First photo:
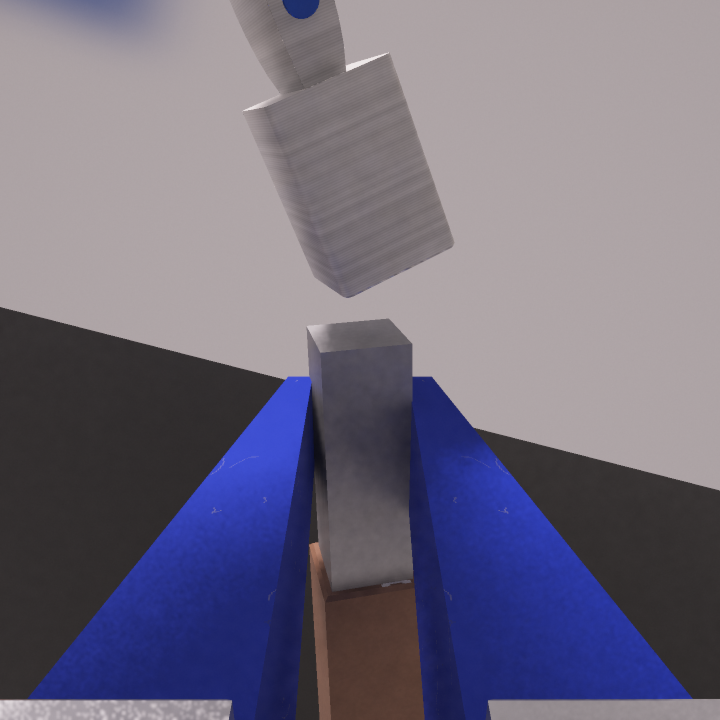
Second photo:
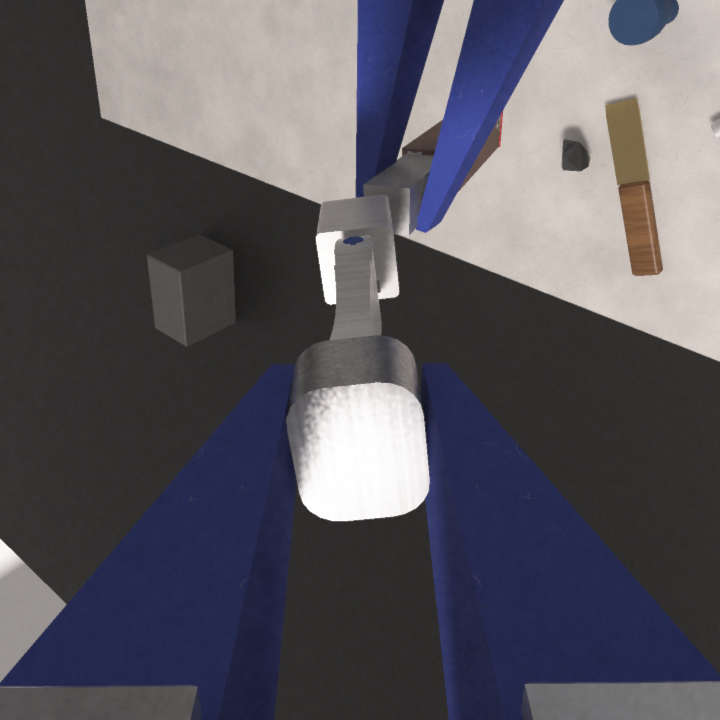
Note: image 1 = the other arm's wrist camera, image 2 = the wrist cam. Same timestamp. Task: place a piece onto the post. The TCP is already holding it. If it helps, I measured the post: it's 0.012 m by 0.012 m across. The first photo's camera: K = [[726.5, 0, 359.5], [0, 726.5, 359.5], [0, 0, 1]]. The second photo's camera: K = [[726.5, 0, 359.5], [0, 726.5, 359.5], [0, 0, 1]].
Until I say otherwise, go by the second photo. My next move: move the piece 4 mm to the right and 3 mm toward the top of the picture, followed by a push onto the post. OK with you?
Not yet. Tilt the piece's tail end 20° to the left, pivoting on its leading end. Twist it 6° clockwise, as seen from its tail end. Then make that move, and push it straight on.

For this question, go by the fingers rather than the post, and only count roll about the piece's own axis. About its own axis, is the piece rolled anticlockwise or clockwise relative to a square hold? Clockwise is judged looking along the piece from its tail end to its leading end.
Anticlockwise
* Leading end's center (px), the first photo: (381, 262)
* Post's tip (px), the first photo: (357, 334)
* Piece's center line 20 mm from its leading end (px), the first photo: (325, 117)
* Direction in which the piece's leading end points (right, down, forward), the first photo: [0.36, 0.85, 0.39]
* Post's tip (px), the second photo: (386, 210)
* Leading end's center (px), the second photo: (358, 230)
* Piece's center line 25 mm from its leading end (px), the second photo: (358, 267)
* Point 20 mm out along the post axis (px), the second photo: (358, 234)
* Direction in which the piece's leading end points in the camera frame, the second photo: [0.00, -0.47, 0.88]
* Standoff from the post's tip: 9 mm
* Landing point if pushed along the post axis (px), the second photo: (370, 219)
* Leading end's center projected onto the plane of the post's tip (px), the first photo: (382, 325)
